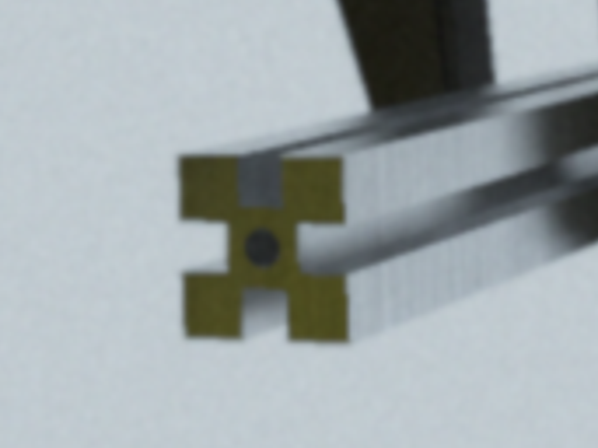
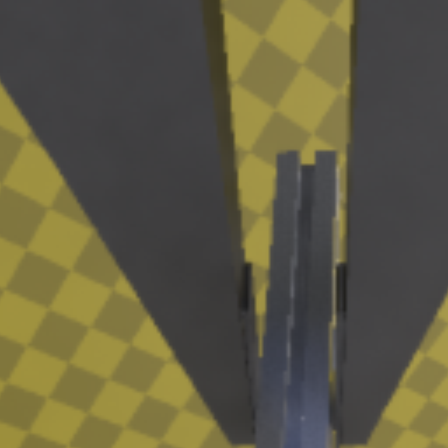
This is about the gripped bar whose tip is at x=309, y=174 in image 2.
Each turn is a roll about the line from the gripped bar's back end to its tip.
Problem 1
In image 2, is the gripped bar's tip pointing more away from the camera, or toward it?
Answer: away
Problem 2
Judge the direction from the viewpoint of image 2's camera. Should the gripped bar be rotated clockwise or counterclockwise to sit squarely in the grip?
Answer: clockwise
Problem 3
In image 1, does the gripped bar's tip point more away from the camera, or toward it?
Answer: toward
